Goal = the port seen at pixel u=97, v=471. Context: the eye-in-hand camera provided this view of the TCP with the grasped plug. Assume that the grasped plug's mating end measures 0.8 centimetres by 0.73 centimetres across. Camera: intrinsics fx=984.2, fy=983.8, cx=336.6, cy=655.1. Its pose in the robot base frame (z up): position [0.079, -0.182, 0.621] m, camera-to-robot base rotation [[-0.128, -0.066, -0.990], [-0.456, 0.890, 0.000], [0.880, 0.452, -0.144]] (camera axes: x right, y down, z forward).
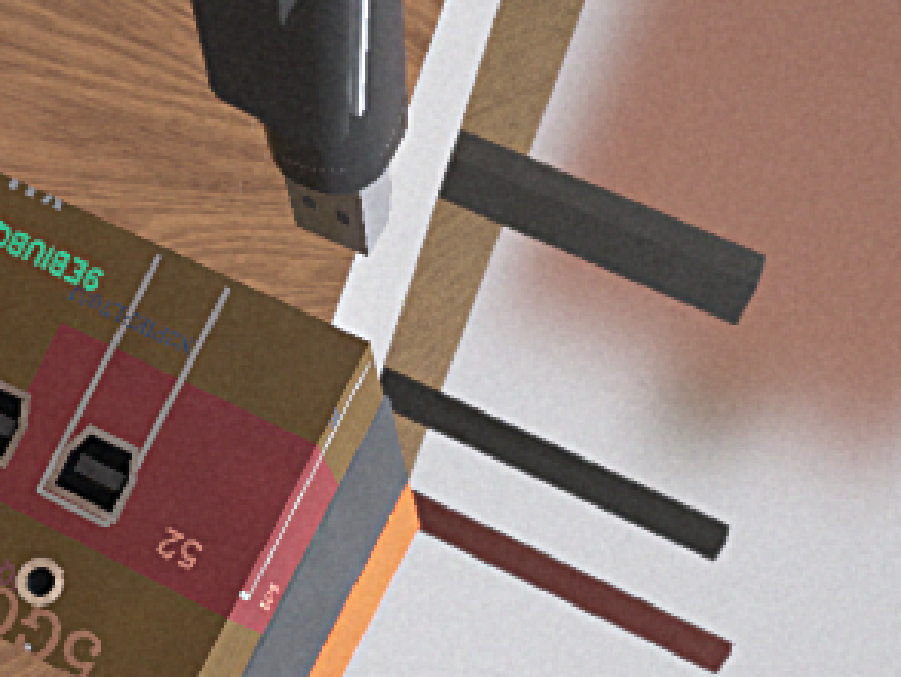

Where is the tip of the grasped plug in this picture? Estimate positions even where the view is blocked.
(349, 211)

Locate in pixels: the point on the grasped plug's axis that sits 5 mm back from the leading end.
(345, 180)

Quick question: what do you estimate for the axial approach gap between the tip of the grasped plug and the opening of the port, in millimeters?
21.2

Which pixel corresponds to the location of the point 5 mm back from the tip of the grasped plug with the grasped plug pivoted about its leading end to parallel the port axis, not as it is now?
(343, 183)

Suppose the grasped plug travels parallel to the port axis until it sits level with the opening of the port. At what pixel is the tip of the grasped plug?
(370, 302)

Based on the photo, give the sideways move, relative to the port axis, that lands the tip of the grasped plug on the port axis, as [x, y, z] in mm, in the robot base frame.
[0.0, 32.7, -20.9]

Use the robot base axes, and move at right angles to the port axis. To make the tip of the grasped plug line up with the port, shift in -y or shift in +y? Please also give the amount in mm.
32.7 mm +y

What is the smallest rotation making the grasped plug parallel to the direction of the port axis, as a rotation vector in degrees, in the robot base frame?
[0, 0, 4]

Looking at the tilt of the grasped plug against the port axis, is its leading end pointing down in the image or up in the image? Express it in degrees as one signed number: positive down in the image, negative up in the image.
3

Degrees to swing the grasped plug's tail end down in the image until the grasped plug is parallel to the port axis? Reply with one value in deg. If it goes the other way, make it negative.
3

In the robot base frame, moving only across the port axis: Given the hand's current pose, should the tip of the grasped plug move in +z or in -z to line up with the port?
-z

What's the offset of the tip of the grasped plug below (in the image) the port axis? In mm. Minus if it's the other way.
-19.4

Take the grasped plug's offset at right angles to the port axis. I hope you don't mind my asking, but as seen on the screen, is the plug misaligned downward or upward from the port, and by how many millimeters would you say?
Upward, 19.4 mm

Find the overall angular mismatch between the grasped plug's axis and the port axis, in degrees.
4
